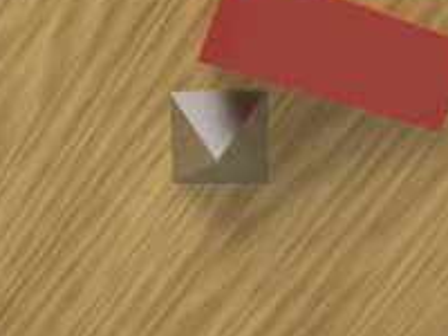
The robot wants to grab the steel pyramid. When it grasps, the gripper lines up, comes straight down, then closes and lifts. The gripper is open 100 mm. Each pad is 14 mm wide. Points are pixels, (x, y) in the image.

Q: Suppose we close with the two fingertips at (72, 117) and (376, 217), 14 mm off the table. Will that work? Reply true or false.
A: false
